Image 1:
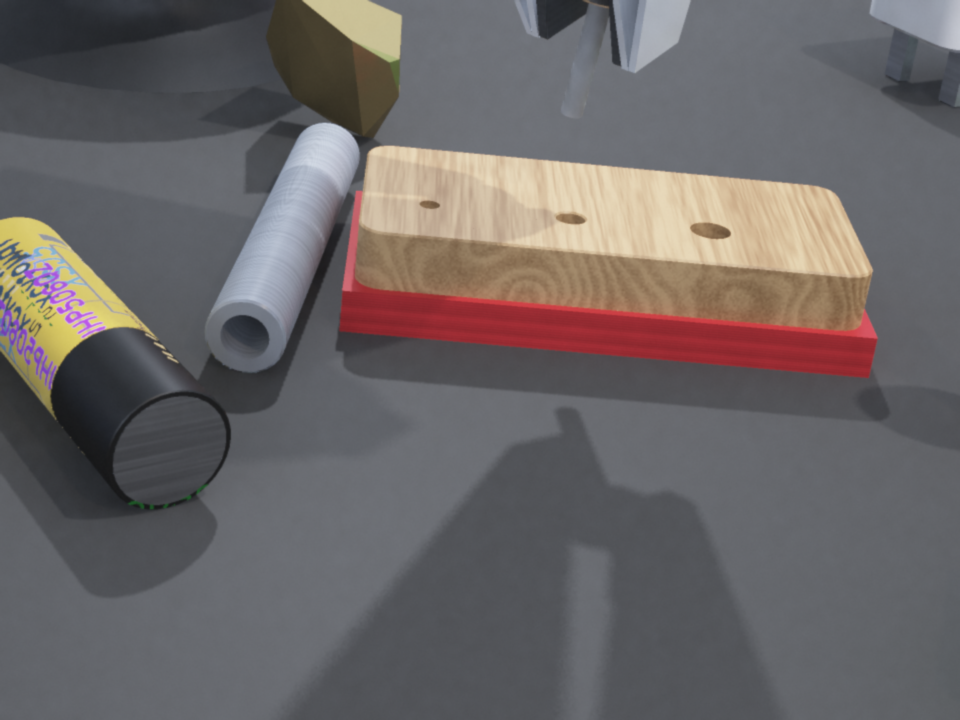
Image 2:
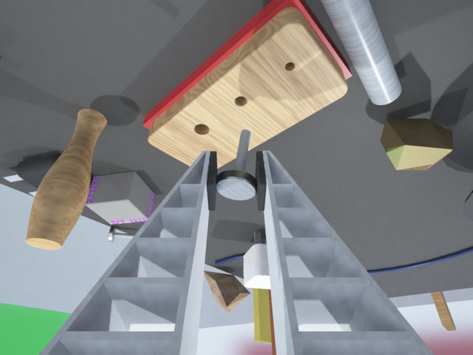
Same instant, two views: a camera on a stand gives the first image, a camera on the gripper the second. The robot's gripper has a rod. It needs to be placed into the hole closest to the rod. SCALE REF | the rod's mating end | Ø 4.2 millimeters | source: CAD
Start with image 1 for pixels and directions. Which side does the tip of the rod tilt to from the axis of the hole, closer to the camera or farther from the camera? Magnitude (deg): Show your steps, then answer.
If it were straight, the rod would be seen about 71° from end-on
It's seen about 66° from end-on
Its rear end leans 71 - 66 = 5° closer to the camera, so its tip points farther from the camera
=> 5 degrees farther
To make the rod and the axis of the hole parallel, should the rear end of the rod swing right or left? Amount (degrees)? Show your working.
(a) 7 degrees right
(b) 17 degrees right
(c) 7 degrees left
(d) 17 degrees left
Tip at (571, 113)
20 mm back along its center line: (597, 16)
If it were straight, that would be at (585, 10)
The difference has a component of 12.8 px right
At about 5.42 px/mm, that's 12.8 / 5.42 = 2.4 mm
Its rear end leans asin(2.4 / 20) = 7° that way, so its tip points left
=> c
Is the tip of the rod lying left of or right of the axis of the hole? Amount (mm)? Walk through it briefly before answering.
Tip at (571, 113), hole at (570, 217)
Gap along the axis ≈ 21.3 mm
Pushed straight in, it lands at (557, 216)
Its miss has a component of 13.0 px left
Scale that way ≈ 5.12 px/mm
Offset = 13.0 / 5.12 = 2.5 mm
=> 2.5 mm left
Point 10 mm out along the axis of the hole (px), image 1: (577, 170)
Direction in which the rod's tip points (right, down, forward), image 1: [-0.21, 0.82, 0.54]
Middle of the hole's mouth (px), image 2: (240, 101)
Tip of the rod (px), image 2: (245, 132)
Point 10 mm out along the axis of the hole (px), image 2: (241, 116)
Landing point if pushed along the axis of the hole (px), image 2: (245, 98)
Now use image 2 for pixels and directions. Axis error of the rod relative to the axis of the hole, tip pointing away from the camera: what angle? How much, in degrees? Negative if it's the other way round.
0
